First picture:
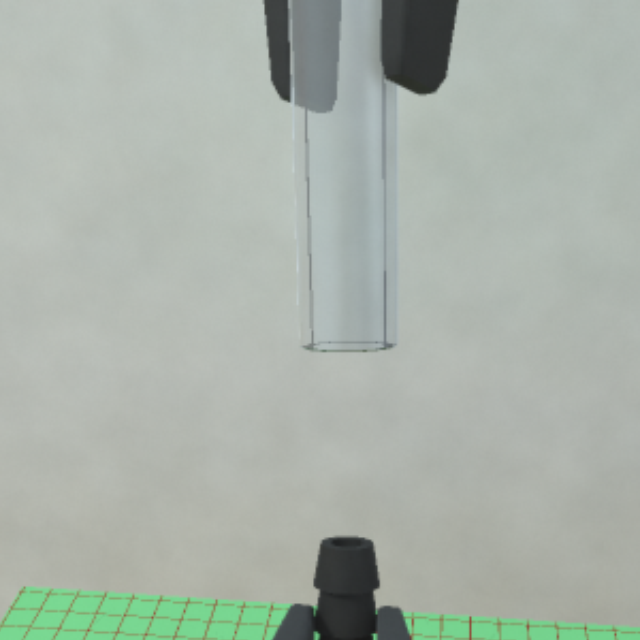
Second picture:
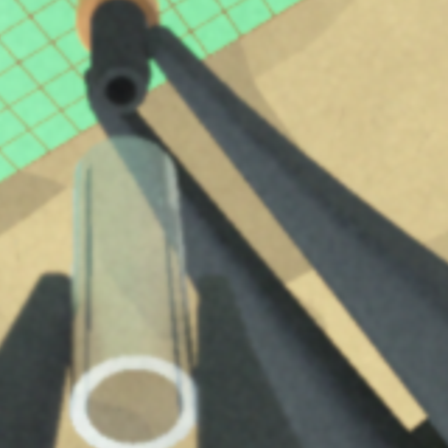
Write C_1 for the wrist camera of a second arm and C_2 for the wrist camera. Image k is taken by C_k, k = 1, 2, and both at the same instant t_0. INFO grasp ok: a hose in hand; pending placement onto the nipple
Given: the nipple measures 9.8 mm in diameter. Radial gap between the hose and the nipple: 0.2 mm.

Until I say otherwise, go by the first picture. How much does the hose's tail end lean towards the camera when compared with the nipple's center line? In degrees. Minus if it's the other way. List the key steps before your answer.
Leading end at [348, 346]
30 mm back along its center line: [344, 106]
If it were straight, that would be at [351, 107]
The difference has a component of 1.5 px closer to the camera
At about 1.15 px/mm, that's 1.5 / 1.15 = 1.3 mm
Its tail end leans asin(1.3 / 30) = 2° that way, so its leading end points farther from the camera
=> 2
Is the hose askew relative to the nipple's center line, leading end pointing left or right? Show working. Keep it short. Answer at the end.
Leading end at [348, 346]
30 mm back along its center line: [344, 106]
If it were straight, that would be at [351, 107]
The difference has a component of 7.1 px left
At about 7.84 px/mm, that's 7.1 / 7.84 = 0.9 mm
Its tail end leans asin(0.9 / 30) = 2° that way, so its leading end points right
=> Right
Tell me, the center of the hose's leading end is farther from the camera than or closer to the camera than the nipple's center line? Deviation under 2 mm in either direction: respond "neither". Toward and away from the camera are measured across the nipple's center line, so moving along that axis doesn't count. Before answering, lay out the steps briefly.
The first picture: leading end at [348, 346], nipple at [347, 542]
The second picture: leading end at [124, 179], nipple at [121, 91]
Let g be the gap along the axis, d the offset away from the first picture's camera, and s the offset to the right in the first picture
s ≈ -0.1 mm
In the first picture it looks 26.8 mm out along the axis: 0.97 g + 0.25 d = 26.8
In the second picture it looks 11.6 mm out along the axis: 0.41 g - 0.75 d - 0.52 s = 11.6
Solving: g = 27.7 mm, d = -0.3 mm
=> neither
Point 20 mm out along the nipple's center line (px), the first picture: [348, 403]
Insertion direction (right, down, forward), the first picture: [-0.02, 0.96, 0.29]
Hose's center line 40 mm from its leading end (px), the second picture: [133, 373]
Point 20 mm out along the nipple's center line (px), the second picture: [124, 152]
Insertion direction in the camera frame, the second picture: [-0.07, -0.48, 0.88]
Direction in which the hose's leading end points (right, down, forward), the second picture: [-0.08, -0.52, 0.85]
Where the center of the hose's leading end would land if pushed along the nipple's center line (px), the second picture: [121, 91]
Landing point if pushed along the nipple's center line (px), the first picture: [346, 542]
